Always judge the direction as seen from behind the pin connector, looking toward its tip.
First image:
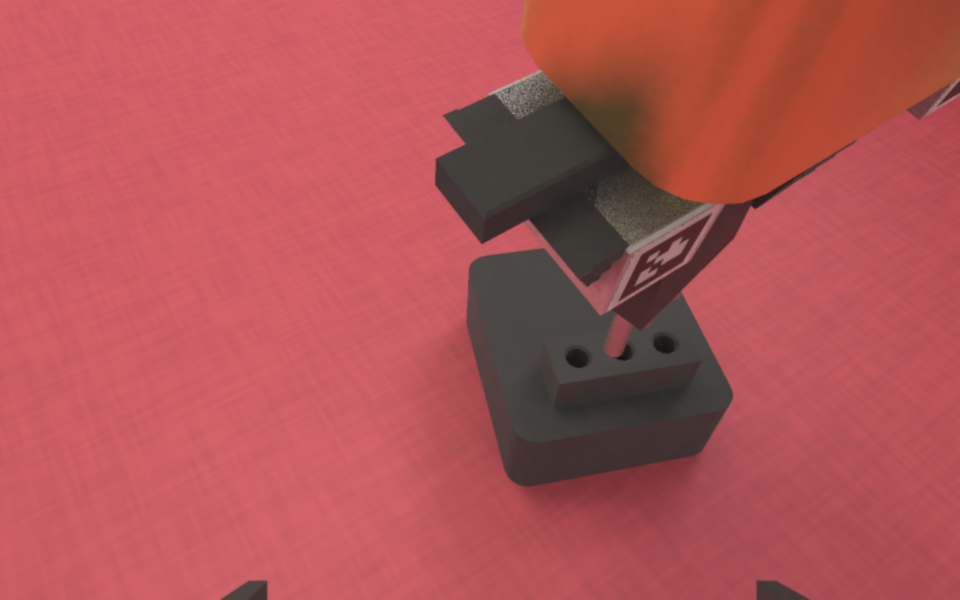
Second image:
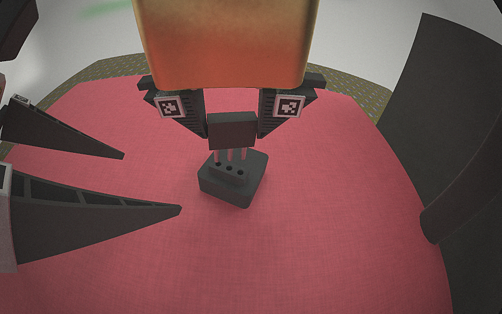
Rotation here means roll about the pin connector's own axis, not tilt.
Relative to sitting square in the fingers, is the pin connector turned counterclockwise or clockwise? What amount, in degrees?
Counterclockwise, 12 deg
